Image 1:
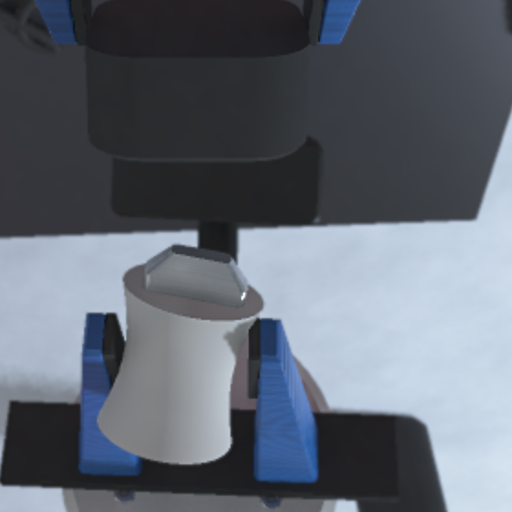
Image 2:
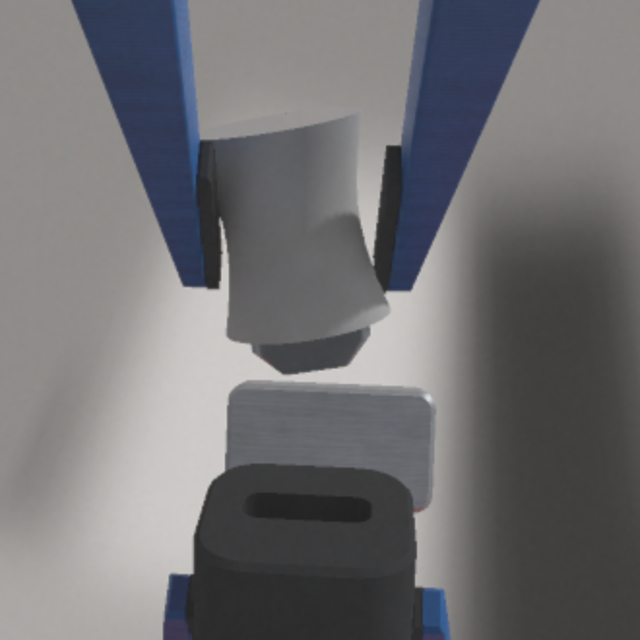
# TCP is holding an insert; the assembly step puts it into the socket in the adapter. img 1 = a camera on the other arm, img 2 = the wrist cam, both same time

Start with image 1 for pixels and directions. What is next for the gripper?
Swing the insert's tail end 10° right, pivoting on its tip. Twist it 3° clockwise, as seen from its tail end. Then slide it straight in.
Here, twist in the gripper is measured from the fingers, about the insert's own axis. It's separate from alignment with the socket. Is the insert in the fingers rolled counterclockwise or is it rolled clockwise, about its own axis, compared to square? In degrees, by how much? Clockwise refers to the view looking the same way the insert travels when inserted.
0°
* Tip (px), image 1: x=201, y=253
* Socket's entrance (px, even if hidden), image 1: x=197, y=123
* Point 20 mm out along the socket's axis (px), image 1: x=197, y=237
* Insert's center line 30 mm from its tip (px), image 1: x=170, y=402
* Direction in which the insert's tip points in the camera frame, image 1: [0.18, -0.93, -0.33]
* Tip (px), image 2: x=315, y=367
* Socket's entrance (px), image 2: x=307, y=507
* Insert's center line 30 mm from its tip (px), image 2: x=281, y=164
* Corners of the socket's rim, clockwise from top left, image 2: x=246, y=491, x=371, y=497, x=372, y=523, x=240, y=516
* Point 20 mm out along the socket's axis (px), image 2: x=311, y=386
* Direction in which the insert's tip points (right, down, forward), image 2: [0.16, 0.94, 0.31]
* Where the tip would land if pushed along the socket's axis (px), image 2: x=311, y=509
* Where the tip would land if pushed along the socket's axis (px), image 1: x=201, y=121
